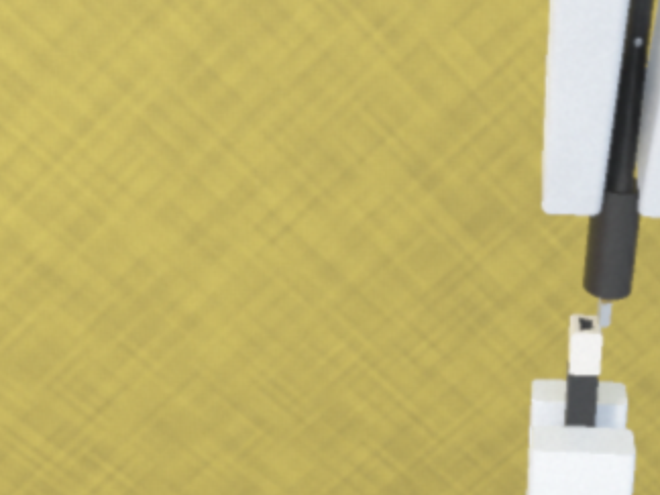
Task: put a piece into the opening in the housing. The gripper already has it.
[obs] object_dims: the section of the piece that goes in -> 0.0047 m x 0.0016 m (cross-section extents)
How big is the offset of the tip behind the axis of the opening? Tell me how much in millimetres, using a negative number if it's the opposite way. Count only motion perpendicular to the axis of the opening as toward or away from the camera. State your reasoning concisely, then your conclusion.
Tip at (603, 321), opening at (586, 324)
Gap along the axis ≈ 1.9 mm
Pushed straight in, it lands at (602, 332)
Its miss has a component of 7.3 px toward the viewer
Scale that way ≈ 2.48 px/mm
Offset = 7.3 / 2.48 = 2.9 mm
Answer: -2.9
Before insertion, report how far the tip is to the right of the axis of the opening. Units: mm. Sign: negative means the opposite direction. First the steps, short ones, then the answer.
Tip at (603, 321), opening at (586, 324)
Gap along the axis ≈ 1.9 mm
Pushed straight in, it lands at (602, 332)
Its miss has a component of 16.9 px to the right
Scale that way ≈ 6.19 px/mm
Offset = 16.9 / 6.19 = 2.7 mm
Answer: 2.7
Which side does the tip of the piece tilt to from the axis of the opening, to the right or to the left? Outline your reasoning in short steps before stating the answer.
Tip at (603, 321)
30 mm back along its center line: (623, 139)
If it were straight, that would be at (616, 138)
The difference has a component of 6.2 px to the right
At about 6.72 px/mm, that's 6.2 / 6.72 = 0.9 mm
Its back end leans asin(0.9 / 30) = 2° that way, so its tip points to the left
Answer: Left
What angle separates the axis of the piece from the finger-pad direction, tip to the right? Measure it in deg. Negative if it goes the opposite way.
-2
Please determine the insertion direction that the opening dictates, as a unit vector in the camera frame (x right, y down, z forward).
[-0.03, 0.92, 0.39]
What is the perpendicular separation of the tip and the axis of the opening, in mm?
4.0 mm
